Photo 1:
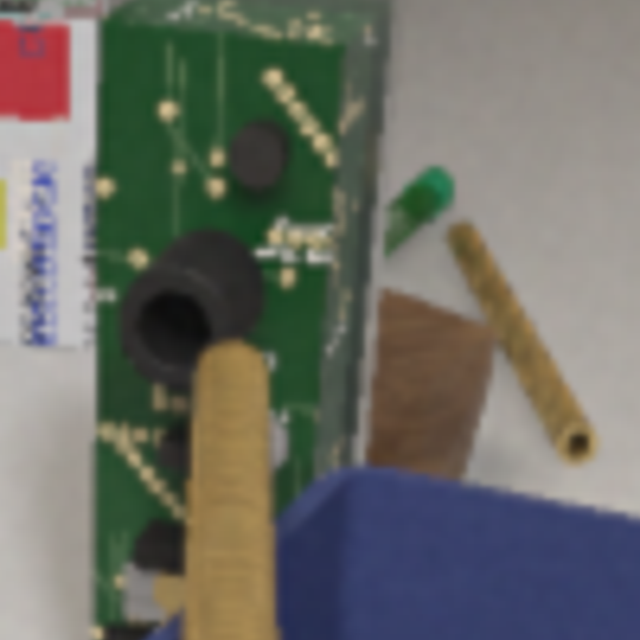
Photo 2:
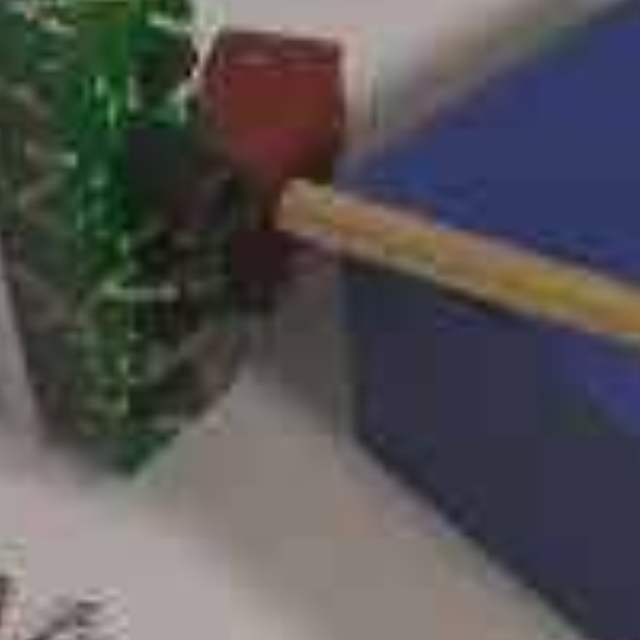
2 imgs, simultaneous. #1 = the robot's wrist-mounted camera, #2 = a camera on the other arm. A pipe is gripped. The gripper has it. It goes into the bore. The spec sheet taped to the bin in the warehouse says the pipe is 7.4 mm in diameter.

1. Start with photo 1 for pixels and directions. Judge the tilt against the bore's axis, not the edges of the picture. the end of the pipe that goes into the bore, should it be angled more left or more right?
right
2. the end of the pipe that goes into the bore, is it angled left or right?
left
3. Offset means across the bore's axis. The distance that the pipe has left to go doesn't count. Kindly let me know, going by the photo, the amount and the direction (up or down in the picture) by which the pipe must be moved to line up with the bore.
Up, 3.0 mm
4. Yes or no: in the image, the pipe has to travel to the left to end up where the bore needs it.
Yes
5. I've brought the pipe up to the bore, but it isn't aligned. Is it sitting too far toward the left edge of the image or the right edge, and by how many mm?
The right edge, 7.3 mm
